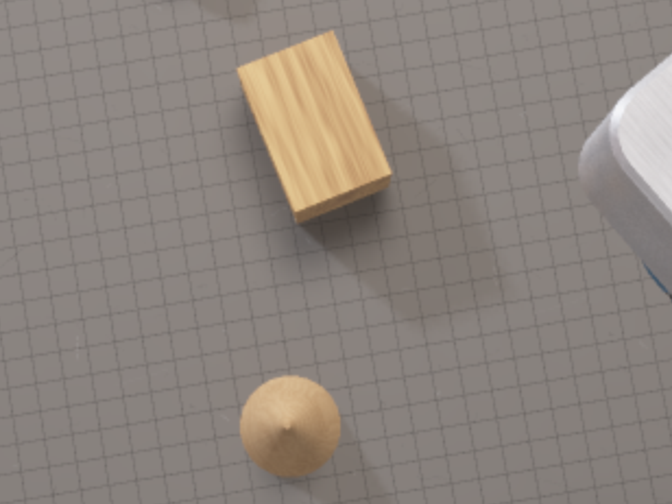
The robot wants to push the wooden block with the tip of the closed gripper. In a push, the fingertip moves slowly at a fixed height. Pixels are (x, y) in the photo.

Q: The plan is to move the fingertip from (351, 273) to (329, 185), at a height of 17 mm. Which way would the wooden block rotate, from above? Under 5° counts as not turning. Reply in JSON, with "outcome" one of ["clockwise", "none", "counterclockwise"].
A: {"outcome": "none"}
